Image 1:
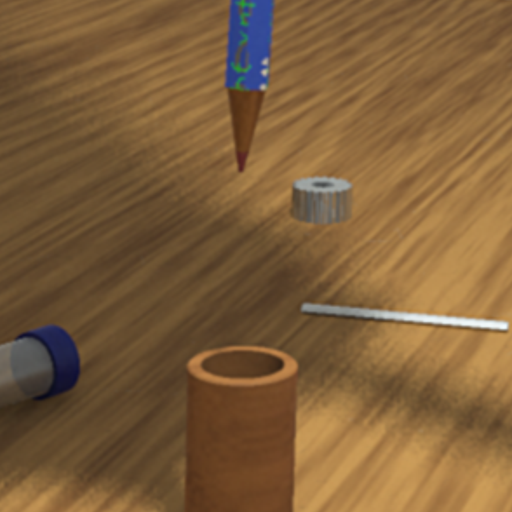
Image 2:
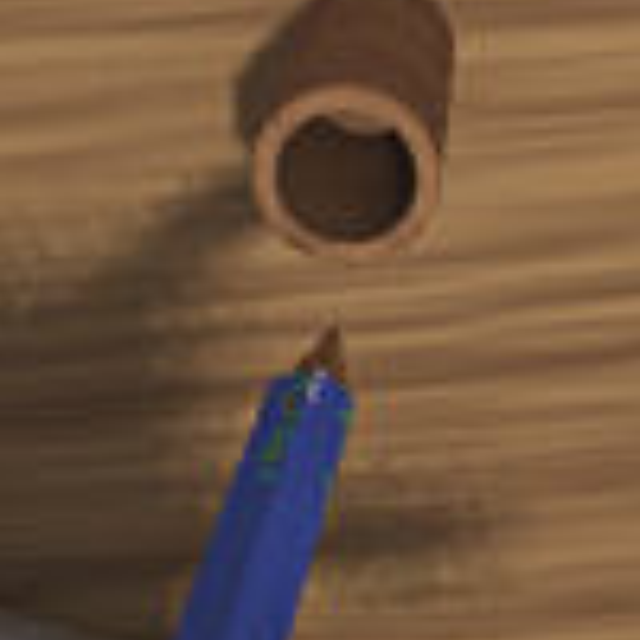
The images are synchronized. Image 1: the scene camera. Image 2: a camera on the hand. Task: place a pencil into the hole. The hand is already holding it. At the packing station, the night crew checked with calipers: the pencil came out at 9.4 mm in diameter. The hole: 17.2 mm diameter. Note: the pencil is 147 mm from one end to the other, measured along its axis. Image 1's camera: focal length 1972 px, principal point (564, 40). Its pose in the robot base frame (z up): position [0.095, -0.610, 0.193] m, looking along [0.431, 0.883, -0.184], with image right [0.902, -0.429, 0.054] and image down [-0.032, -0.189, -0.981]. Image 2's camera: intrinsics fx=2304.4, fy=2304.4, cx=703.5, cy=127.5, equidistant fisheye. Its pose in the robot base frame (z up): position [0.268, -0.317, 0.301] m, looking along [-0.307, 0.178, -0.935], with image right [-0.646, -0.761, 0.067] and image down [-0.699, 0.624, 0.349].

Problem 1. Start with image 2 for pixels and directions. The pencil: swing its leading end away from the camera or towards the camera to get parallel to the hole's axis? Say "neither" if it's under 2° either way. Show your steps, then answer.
If it were straight, the pencil would be seen about 26° from end-on
It's seen about 26° from end-on
Its back end leans 26 - 26 = 0°
Answer: neither
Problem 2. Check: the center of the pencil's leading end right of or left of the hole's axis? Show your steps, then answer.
Leading end at (334, 333), hole at (345, 177)
Gap along the axis ≈ 41.5 mm
Pushed straight in, it lands at (363, 182)
Its miss has a component of 17.8 px right
Scale that way ≈ 8.44 px/mm
Offset = 17.8 / 8.44 = 2.1 mm
Answer: right
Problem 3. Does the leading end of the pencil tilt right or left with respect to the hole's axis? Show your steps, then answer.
Leading end at (334, 333)
50 mm back along its center line: (251, 583)
If it were straight, that would be at (288, 594)
The difference has a component of 38.0 px left
At about 12.14 px/mm, that's 38.0 / 12.14 = 3.1 mm
Its back end leans asin(3.1 / 50) = 4° that way, so its leading end points right
Answer: right
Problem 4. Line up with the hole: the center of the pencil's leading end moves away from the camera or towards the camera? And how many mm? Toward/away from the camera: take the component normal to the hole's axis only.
towards, 0.1 mm
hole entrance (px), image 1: (242, 364)
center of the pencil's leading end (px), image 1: (240, 172)
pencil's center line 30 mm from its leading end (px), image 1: (250, 25)
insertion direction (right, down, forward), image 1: [-0.05, 0.98, 0.18]
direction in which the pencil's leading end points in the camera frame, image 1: [-0.09, 0.99, 0.13]
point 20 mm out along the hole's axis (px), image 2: (331, 244)
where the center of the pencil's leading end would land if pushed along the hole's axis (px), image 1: (236, 367)
